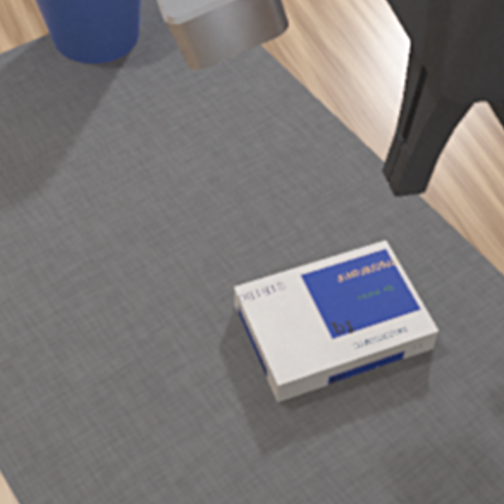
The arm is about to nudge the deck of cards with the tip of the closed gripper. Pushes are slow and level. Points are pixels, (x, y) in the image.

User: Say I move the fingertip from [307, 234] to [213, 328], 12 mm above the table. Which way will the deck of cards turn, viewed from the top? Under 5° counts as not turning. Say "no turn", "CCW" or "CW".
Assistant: CCW
